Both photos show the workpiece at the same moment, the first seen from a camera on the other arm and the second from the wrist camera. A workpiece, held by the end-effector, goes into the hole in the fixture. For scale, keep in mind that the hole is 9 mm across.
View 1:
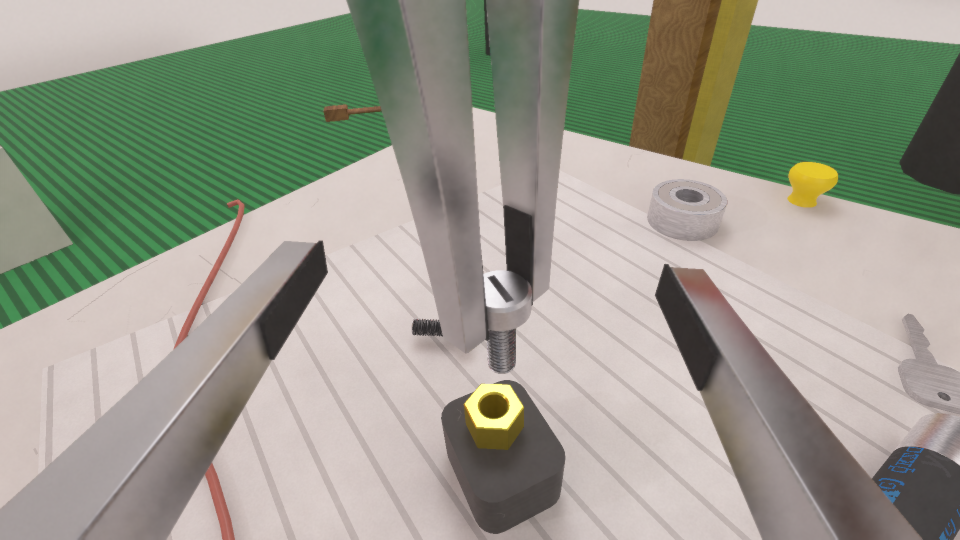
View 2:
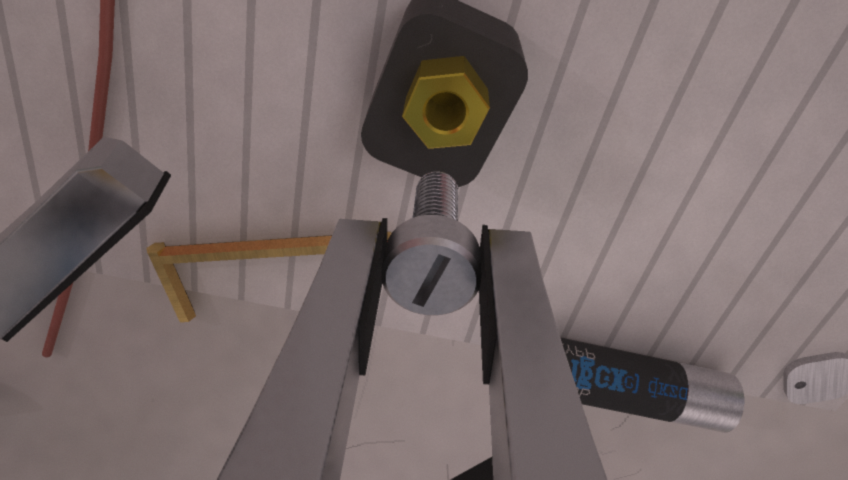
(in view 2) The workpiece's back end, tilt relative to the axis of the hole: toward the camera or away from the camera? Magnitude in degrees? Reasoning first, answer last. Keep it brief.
If it were straight, the workpiece would be seen about 30° from end-on
It's seen about 30° from end-on
Its back end leans 30 - 30 = 0°
So: 0°
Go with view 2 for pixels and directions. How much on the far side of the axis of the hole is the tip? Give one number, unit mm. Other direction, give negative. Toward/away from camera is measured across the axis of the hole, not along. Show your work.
View 2: tip at (437, 188), hole at (445, 112)
View 1: tip at (501, 363), hole at (493, 405)
Let g be the gap along the axis, d the offset away from view 2's camera, and s the offset to the right in view 2
s ≈ -0.7 mm
In view 2 it looks 14.1 mm out along the axis: 0.39 g + 0.92 d + 0.01 s = 14.1
In view 1 it looks 10.9 mm out along the axis: 0.57 g - 0.59 d + 0.58 s = 10.9
Solving: g = 24.8 mm, d = 4.8 mm
So: 4.8
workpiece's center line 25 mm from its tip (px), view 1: (500, 296)
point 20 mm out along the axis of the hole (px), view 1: (491, 364)
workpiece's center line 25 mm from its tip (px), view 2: (431, 270)
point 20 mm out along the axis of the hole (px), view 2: (443, 154)
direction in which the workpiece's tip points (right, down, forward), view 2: [0.05, -0.57, 0.82]
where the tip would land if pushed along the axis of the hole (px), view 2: (441, 132)
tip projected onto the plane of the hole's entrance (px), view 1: (503, 415)
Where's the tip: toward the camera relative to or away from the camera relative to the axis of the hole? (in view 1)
toward
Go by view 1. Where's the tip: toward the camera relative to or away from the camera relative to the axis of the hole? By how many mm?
toward, 3.9 mm
